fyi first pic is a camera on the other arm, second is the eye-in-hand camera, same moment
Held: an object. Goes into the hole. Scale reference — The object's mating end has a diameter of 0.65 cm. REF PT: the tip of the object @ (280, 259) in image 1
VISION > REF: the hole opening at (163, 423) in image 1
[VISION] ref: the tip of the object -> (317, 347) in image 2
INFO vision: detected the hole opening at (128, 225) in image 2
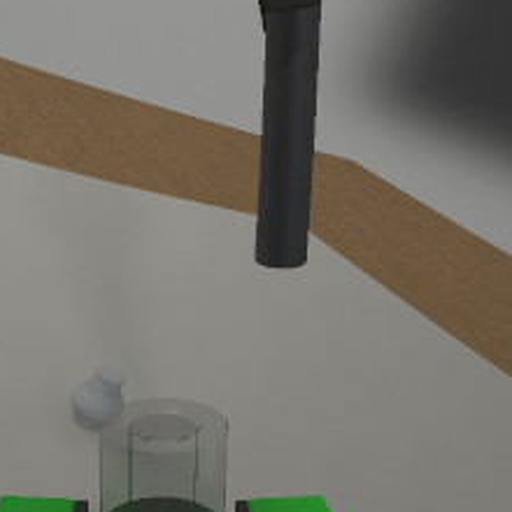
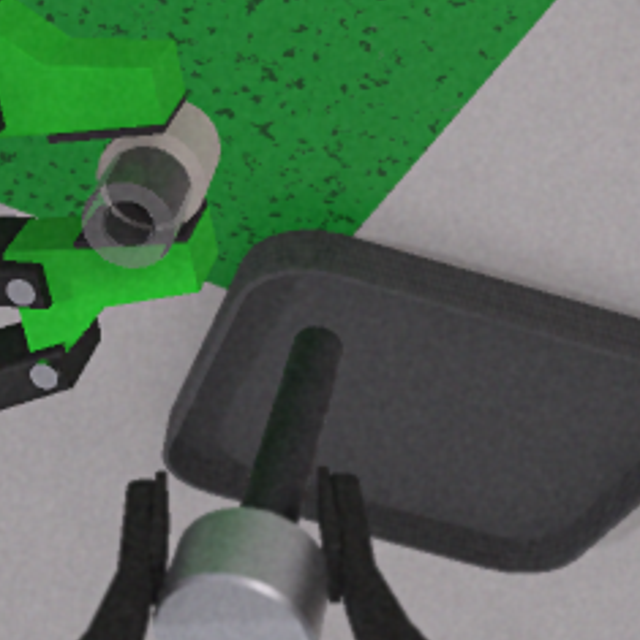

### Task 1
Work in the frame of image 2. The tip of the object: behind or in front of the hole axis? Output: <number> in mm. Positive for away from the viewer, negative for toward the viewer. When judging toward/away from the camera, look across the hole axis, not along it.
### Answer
2.0
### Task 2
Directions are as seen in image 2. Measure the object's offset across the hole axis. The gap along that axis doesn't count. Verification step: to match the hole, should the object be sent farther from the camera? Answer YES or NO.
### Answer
NO
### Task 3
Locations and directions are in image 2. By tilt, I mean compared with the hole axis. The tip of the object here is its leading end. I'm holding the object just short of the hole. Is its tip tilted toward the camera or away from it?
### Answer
Toward the camera.
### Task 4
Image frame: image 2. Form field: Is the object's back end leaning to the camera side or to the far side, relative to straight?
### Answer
The back end leans 2.9° to the far side.
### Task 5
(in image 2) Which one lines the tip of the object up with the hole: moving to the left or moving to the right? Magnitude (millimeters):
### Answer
left, 28.6 mm
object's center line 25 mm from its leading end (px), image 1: (291, 62)
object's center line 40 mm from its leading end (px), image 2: (255, 560)
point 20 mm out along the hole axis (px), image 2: (91, 298)
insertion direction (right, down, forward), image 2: [0.22, -0.45, 0.87]
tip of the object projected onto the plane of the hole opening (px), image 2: (325, 307)
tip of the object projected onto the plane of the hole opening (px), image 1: (277, 336)
